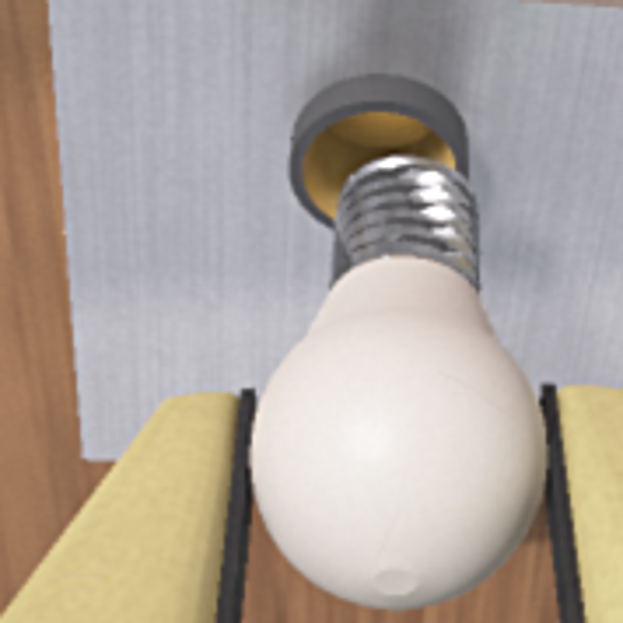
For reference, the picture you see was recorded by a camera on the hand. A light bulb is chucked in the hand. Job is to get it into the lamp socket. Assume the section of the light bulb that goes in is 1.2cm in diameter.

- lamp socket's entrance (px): (379, 173)

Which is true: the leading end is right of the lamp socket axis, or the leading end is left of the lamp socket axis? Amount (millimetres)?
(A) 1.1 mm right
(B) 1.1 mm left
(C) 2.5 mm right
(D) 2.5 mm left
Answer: C

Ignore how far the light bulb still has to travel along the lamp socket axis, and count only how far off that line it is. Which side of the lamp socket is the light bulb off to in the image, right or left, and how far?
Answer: Right, 2.5 mm
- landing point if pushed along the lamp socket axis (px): (408, 148)
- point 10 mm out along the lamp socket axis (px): (376, 250)

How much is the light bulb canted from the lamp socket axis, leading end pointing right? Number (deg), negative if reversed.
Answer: 1

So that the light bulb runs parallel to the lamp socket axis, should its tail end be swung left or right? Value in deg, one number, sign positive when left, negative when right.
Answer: -1
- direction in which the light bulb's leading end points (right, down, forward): [0.00, -0.60, 0.80]
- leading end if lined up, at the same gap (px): (377, 230)

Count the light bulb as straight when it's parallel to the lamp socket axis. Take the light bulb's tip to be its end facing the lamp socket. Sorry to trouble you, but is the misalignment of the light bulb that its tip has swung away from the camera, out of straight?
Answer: No

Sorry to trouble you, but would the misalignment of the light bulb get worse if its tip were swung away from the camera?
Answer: No
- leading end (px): (407, 205)
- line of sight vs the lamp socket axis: 40°

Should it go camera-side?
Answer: No.

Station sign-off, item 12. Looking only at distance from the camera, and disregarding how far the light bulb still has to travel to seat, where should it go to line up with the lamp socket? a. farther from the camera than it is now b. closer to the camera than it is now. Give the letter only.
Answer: a
